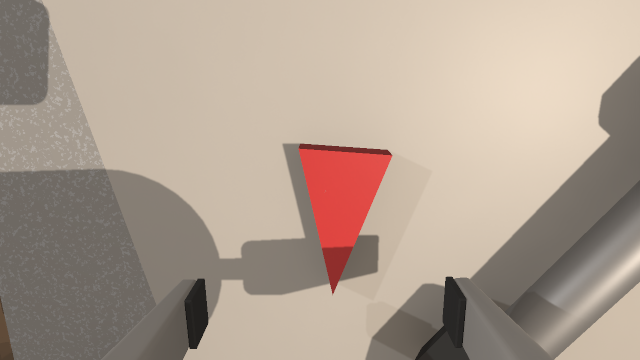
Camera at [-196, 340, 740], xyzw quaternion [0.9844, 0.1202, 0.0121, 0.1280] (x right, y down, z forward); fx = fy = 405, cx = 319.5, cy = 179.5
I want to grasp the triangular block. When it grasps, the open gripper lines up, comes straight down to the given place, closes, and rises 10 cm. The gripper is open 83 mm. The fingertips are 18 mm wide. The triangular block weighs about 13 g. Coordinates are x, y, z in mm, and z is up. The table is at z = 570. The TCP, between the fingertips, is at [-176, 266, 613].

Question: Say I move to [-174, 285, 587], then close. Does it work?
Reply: No
